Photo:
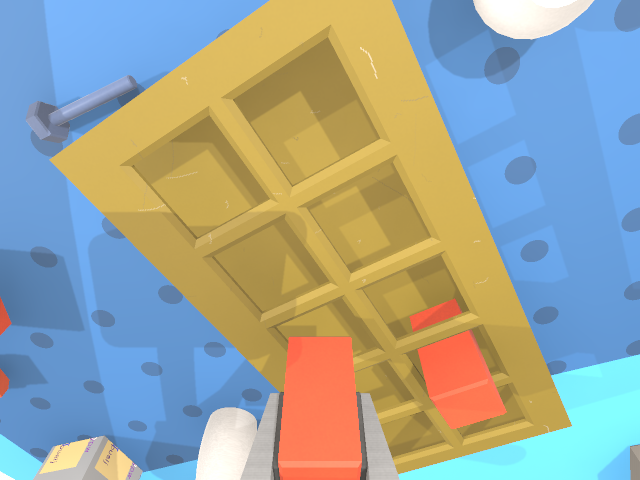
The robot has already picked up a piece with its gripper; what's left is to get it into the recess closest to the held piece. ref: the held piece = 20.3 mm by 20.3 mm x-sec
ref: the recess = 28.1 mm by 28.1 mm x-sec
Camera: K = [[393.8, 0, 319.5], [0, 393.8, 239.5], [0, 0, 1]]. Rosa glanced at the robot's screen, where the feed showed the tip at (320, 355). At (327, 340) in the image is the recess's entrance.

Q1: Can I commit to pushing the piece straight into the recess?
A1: Not yet. Roll the piece 31° counterclockwise, as seen from its tail end. Then guide it straight in.

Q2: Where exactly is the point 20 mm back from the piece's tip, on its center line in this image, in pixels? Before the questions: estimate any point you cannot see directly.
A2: (320, 408)

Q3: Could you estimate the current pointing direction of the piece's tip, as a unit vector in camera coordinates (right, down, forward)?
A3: [0.00, -0.55, 0.83]

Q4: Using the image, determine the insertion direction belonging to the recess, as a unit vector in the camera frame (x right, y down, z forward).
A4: [0.02, -0.53, 0.85]

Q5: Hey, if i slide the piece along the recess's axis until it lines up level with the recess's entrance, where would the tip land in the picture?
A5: (320, 335)
